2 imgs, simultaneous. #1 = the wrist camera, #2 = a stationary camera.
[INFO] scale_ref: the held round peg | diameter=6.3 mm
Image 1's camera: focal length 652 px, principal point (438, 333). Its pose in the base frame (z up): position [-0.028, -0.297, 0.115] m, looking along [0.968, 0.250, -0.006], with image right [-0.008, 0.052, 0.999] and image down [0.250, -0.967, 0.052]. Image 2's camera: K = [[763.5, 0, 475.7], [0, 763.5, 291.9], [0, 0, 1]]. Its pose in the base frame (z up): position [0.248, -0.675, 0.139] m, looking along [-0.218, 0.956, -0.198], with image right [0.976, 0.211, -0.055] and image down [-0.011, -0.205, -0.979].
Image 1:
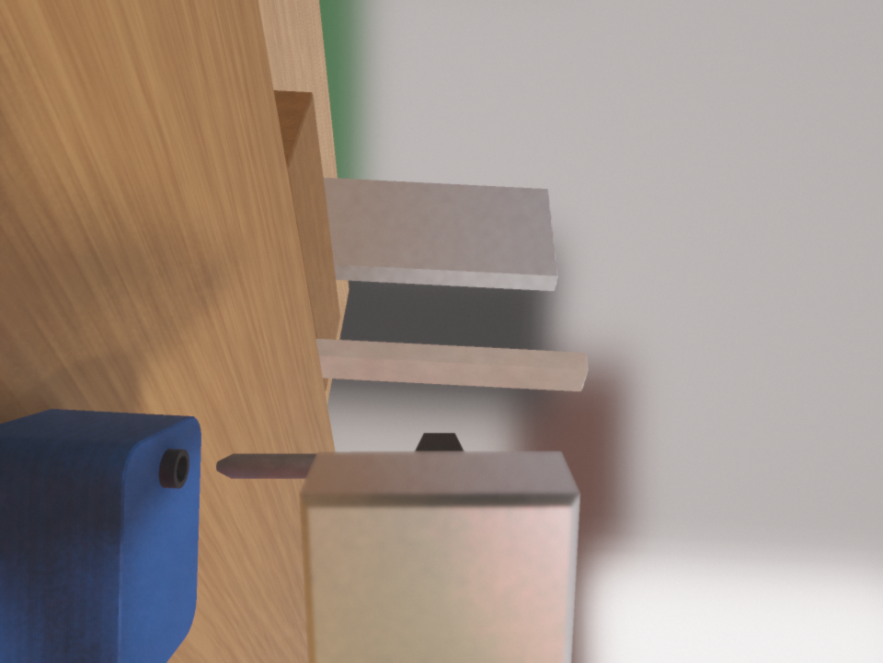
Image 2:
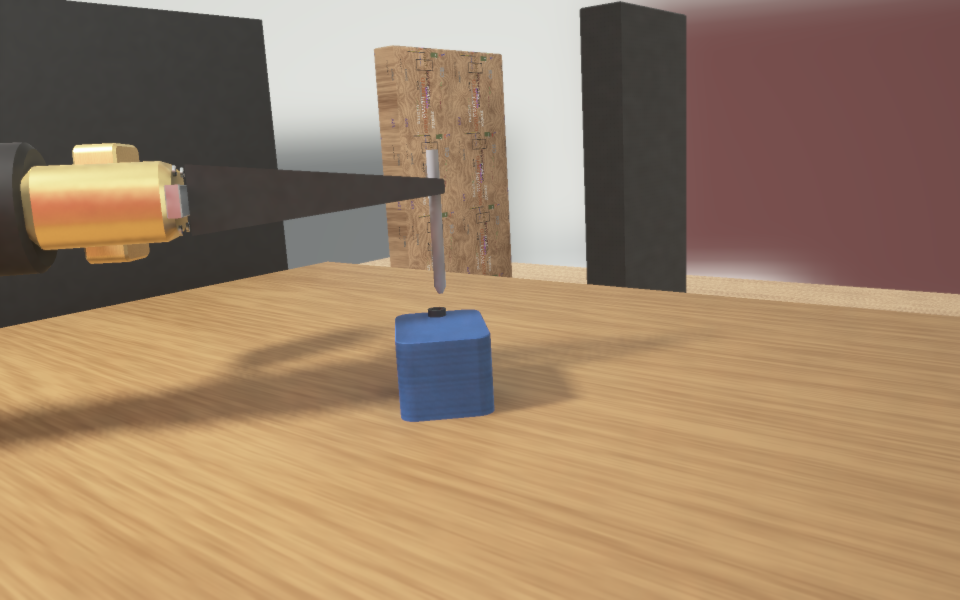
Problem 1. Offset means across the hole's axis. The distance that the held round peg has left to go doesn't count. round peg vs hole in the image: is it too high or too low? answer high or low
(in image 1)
high
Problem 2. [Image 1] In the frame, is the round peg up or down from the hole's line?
It's up from the line in the frame.
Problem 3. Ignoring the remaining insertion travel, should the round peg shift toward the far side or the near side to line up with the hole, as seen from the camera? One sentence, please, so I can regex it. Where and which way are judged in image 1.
It should shift toward the near side.
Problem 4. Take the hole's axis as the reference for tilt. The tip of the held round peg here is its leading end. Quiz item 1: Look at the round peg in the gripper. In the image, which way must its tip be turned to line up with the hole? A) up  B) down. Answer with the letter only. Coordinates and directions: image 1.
A
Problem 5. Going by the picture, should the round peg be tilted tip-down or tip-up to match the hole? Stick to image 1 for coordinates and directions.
tip-up
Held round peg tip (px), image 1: (217, 466)
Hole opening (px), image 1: (182, 468)
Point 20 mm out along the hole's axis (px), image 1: (261, 473)
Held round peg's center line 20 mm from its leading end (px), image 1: (296, 466)
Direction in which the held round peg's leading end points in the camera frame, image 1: [-1.00, 0.00, 0.00]
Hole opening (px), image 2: (436, 308)
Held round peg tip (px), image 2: (440, 293)
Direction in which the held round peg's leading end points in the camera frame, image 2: [0.05, 0.99, 0.15]
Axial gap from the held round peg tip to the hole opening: 8.1 mm
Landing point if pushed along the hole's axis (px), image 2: (441, 308)
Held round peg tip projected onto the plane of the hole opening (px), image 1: (186, 464)
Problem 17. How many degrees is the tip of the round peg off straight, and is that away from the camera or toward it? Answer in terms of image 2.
3°, toward the camera
